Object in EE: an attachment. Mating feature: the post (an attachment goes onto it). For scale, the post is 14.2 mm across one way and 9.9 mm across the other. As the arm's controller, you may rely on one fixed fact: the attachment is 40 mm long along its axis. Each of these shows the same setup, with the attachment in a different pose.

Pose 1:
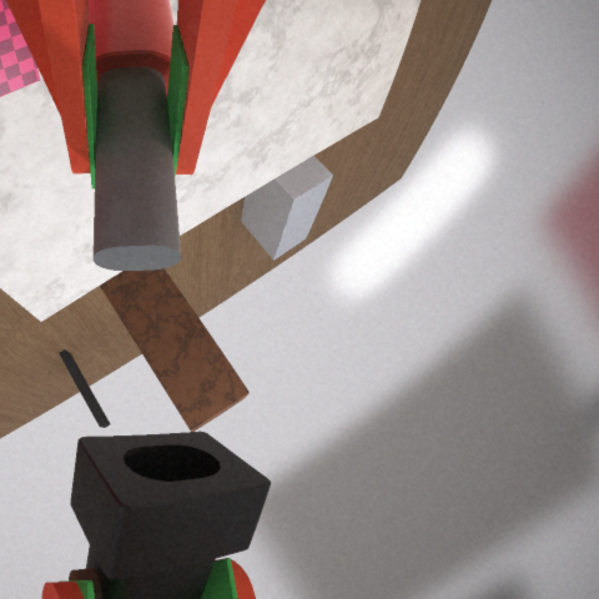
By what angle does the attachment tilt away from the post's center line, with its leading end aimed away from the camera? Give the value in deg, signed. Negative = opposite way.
-23

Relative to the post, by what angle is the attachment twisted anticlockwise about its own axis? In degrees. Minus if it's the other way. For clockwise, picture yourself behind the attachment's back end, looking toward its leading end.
-28

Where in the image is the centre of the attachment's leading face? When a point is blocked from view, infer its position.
(173, 461)

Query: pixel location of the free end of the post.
(136, 259)

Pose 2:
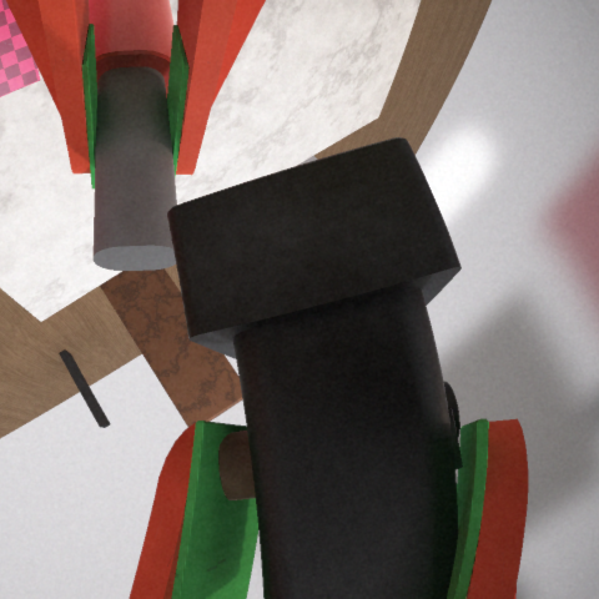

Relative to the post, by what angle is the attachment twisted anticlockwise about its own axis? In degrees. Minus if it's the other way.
24

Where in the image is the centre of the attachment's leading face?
(297, 213)

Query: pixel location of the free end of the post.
(136, 259)

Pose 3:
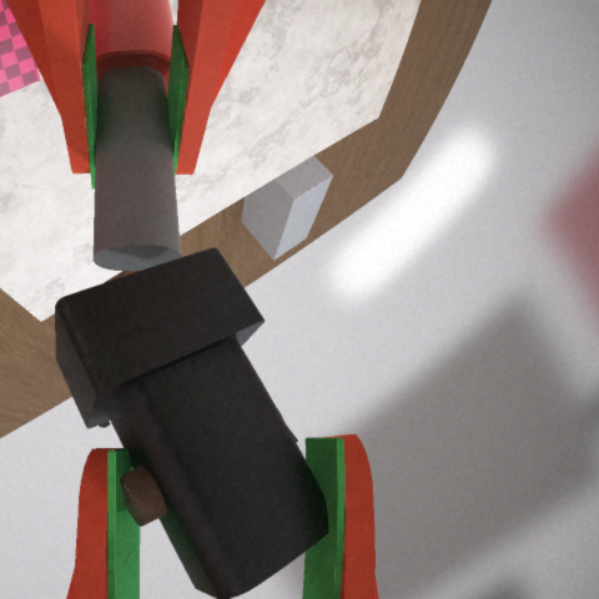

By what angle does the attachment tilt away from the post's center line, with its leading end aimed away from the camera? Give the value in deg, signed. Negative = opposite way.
7

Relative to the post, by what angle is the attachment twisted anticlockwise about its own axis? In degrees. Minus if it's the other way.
-15

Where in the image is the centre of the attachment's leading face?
(131, 306)

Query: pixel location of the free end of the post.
(136, 259)

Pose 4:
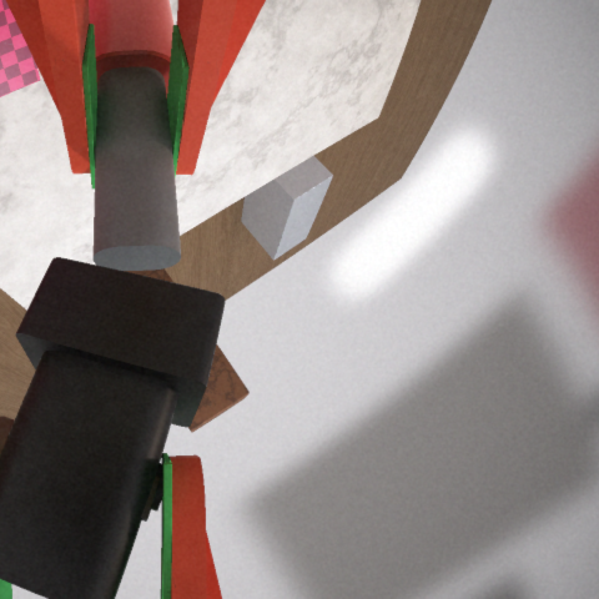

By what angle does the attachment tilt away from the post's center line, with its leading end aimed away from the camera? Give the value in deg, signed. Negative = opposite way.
14

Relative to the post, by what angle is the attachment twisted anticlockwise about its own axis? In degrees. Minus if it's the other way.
0

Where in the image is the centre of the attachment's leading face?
(137, 311)

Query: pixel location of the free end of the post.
(136, 259)
